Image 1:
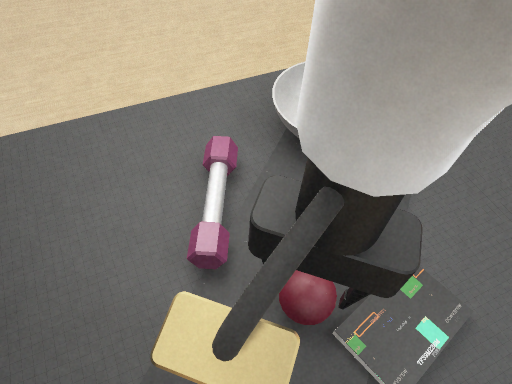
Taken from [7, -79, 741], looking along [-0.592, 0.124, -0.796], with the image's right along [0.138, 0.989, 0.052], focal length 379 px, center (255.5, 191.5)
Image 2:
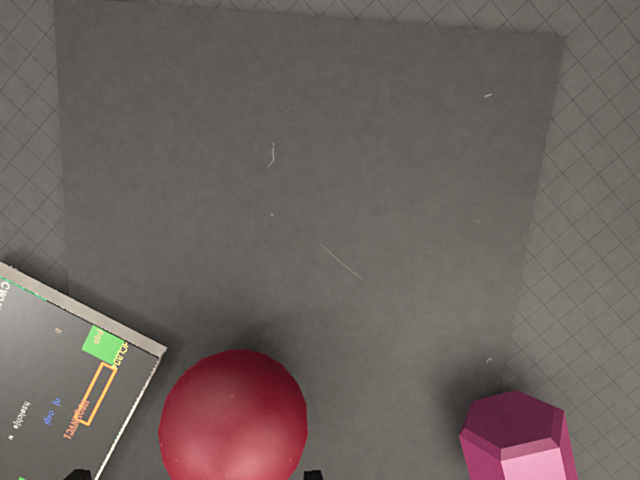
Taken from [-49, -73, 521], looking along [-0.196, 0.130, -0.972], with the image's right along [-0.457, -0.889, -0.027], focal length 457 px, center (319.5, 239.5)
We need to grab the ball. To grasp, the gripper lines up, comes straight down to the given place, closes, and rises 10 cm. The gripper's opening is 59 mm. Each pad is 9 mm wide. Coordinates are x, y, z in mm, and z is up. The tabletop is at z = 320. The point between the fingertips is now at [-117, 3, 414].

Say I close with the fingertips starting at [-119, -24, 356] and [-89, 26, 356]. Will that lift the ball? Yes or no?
No
